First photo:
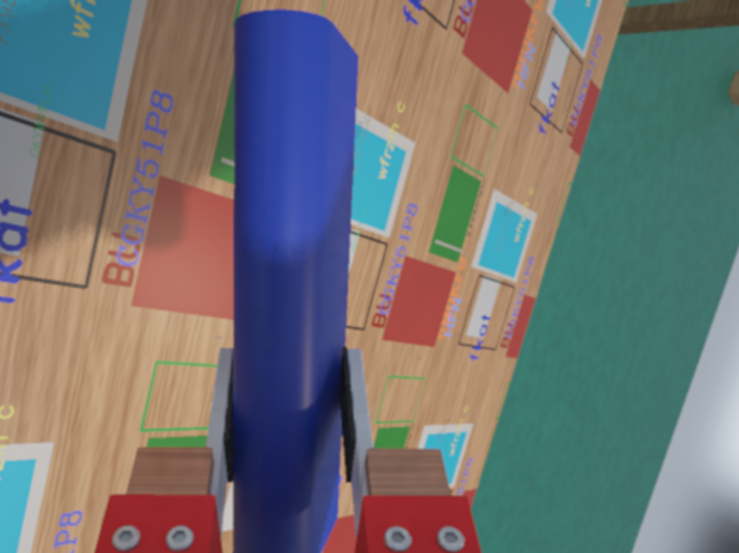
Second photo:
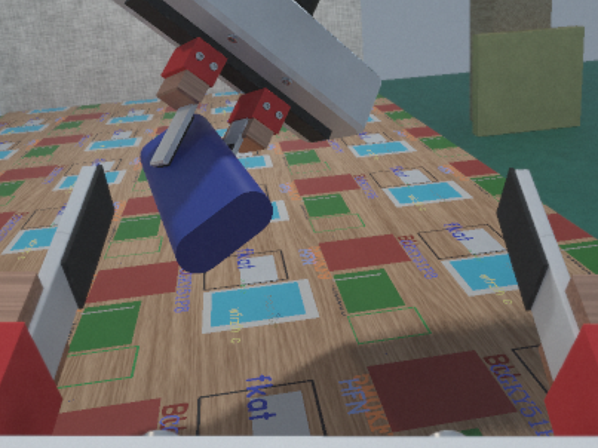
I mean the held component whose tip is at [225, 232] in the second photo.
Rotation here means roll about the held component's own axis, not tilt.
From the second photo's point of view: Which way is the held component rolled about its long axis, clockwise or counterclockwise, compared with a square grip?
clockwise
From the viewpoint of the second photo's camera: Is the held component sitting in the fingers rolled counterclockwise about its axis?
no
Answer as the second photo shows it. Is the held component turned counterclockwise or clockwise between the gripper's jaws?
clockwise
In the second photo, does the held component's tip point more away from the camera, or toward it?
toward
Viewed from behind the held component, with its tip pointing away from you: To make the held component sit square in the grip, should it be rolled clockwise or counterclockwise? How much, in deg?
clockwise, 17°
